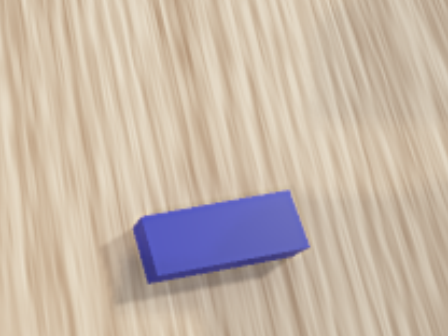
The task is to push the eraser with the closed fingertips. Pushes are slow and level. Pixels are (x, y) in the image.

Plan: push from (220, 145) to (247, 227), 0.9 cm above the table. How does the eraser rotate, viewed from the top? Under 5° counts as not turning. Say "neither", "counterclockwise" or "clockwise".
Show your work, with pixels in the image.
In the image, it goes mostly down.
The center of mass is at (218, 237).
The push's line passes right of the center of mass.
Pushing down, right of the center of mass, turns it clockwise.
Answer: clockwise
